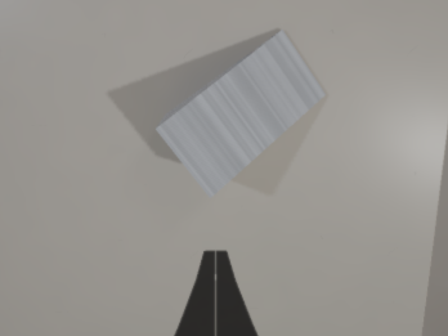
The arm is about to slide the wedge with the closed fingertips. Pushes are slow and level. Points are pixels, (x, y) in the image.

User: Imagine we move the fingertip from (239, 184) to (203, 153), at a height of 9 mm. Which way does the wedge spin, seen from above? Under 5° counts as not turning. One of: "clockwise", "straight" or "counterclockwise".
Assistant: clockwise
